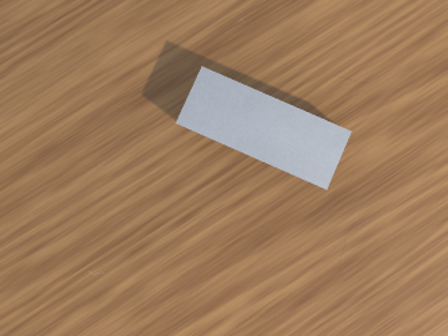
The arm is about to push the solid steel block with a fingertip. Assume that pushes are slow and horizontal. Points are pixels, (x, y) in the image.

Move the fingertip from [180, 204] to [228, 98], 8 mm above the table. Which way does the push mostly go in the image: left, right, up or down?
up

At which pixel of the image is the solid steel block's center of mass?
[264, 128]

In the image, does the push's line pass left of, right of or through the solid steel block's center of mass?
Left of it

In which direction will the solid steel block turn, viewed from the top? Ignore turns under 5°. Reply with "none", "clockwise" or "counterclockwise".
clockwise
